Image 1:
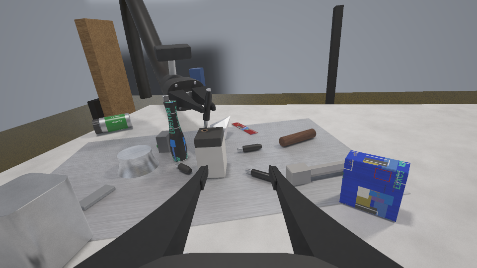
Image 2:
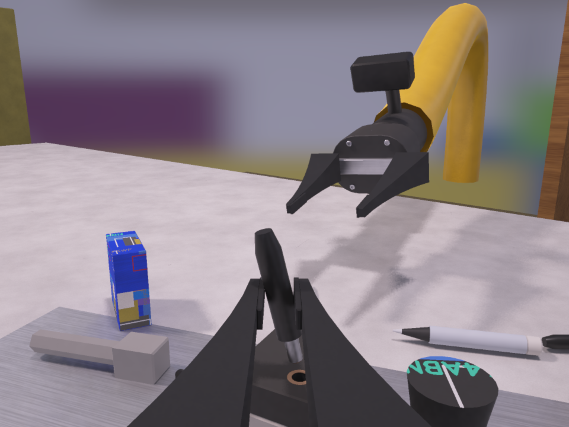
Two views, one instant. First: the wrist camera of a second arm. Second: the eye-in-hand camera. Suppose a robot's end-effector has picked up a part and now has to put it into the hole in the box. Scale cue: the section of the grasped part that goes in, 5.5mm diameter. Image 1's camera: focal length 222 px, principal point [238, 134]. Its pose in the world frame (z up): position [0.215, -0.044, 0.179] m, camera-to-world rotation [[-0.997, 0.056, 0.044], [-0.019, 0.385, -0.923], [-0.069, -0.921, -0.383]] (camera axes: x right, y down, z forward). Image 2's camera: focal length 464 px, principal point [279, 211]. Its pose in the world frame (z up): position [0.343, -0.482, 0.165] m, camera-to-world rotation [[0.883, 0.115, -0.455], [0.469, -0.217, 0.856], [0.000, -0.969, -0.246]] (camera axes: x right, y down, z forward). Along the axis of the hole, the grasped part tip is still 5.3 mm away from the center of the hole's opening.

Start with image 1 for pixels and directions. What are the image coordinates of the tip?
[205, 127]

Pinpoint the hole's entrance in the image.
[204, 130]

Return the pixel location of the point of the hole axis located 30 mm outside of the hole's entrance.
[201, 110]

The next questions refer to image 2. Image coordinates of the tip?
[296, 360]

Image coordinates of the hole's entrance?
[299, 377]

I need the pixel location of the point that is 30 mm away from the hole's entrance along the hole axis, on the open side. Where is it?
[300, 302]

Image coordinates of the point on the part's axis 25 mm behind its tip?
[281, 300]

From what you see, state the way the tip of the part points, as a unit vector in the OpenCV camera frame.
[0.23, 0.94, 0.25]

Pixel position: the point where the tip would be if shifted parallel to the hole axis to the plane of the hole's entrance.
[296, 373]

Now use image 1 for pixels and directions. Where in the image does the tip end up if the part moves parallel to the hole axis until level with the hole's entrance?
[205, 130]

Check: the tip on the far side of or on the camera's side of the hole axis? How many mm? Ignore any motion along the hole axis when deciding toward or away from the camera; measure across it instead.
2.3 mm to the camera's side

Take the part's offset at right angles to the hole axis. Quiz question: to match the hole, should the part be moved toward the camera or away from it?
Away from it

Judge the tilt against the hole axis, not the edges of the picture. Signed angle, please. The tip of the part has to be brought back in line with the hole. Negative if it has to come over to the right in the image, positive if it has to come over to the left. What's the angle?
-12.7°

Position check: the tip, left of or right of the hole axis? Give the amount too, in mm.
1.9 mm right

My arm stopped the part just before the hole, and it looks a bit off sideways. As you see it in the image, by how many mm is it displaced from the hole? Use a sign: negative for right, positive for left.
-1.9 mm

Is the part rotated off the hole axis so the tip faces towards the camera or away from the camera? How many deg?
4.1° towards

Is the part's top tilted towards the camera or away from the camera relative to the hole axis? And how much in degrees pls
4.1° away

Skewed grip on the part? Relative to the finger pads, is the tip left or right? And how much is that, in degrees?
13.3° left

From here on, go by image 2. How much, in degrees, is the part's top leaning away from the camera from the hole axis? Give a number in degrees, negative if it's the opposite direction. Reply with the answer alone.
-1.0
